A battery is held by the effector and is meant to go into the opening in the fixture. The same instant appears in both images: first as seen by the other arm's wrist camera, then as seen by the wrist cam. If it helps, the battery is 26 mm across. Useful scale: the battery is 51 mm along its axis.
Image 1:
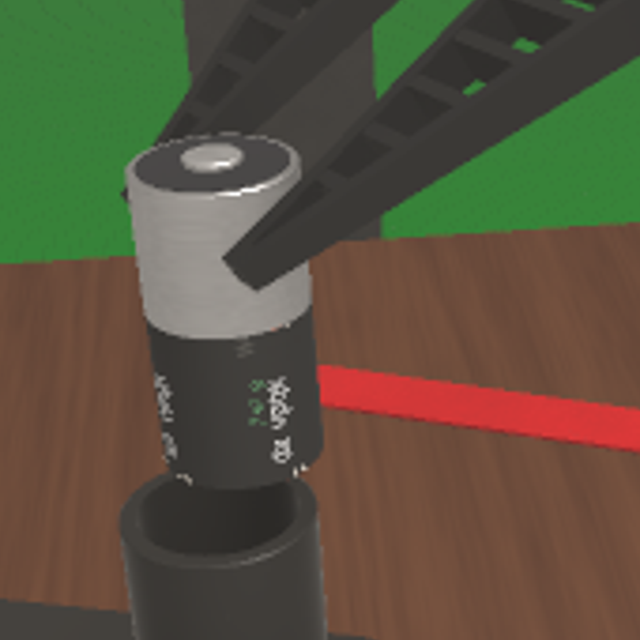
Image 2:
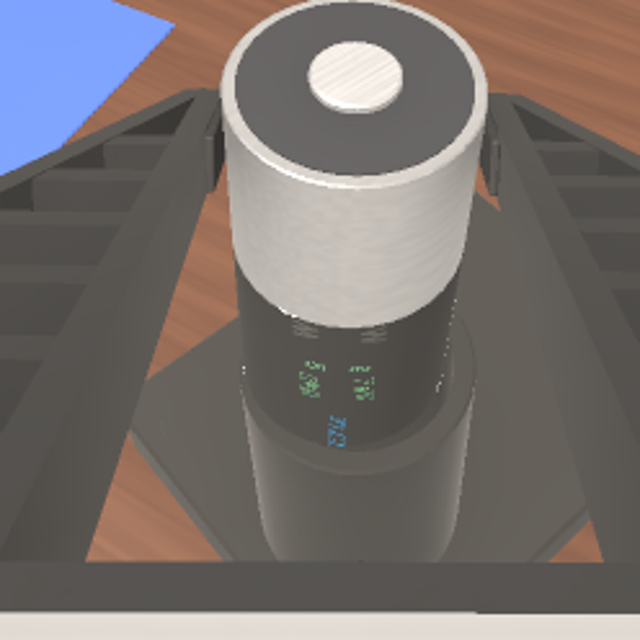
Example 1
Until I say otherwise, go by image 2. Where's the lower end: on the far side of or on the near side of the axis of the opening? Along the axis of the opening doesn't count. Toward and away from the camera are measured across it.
Near side
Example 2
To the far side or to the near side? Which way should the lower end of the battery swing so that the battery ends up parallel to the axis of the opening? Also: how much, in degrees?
Near side, 0.4 degrees
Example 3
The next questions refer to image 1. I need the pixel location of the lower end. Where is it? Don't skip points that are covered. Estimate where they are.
(245, 450)
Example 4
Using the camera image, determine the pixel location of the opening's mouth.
(218, 510)
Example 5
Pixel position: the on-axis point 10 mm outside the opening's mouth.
(212, 458)
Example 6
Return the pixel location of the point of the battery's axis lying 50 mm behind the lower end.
(212, 162)
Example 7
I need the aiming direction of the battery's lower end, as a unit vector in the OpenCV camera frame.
[0.02, 0.87, 0.49]
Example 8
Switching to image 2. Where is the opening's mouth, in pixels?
(358, 360)
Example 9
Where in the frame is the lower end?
(343, 352)
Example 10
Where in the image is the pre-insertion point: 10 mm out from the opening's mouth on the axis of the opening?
(357, 320)
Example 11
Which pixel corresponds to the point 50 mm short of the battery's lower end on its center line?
(355, 81)
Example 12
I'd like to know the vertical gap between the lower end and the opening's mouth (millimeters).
11 mm
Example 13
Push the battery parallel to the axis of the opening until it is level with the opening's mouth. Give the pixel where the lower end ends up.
(344, 393)
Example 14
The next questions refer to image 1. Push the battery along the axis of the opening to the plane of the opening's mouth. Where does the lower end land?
(250, 503)
